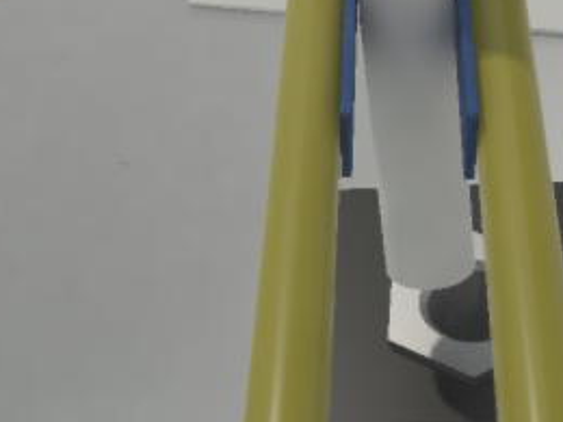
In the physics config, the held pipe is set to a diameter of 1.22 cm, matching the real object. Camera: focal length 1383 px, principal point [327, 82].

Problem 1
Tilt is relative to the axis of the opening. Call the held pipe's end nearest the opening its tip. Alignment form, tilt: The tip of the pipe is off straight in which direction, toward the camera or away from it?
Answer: The tip is off straight by 16° toward the camera.

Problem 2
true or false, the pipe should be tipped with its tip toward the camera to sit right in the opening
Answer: false

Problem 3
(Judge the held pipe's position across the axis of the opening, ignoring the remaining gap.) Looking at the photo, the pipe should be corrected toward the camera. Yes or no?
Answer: No

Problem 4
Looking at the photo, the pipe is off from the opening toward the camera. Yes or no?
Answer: Yes

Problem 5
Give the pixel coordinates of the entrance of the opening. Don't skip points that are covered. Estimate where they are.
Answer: [473, 300]

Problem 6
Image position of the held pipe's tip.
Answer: [430, 265]

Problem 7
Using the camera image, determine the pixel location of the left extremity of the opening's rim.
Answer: [426, 304]

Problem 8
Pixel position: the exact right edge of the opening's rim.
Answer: [520, 296]

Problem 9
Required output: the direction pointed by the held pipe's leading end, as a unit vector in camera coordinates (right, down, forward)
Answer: [0.11, 0.91, 0.40]

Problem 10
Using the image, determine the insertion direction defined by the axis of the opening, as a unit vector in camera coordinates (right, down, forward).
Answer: [0.13, 0.77, 0.63]

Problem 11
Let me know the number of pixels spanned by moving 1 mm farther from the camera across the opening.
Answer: 5.2

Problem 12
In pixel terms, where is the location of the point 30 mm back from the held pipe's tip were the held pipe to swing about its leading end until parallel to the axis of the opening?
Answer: [411, 100]

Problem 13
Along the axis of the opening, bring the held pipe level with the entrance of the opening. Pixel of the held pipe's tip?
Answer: [437, 324]
